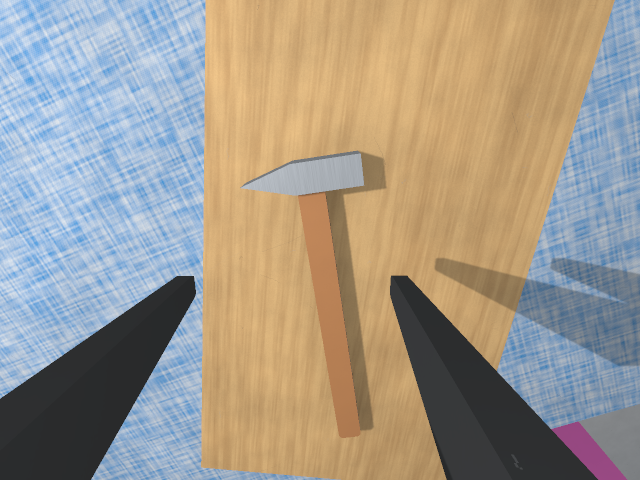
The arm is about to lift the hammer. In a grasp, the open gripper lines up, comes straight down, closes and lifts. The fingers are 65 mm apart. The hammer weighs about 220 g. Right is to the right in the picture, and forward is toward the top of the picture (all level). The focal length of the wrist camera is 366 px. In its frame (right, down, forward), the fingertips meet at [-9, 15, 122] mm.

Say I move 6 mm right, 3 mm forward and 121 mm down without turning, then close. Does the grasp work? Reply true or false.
false
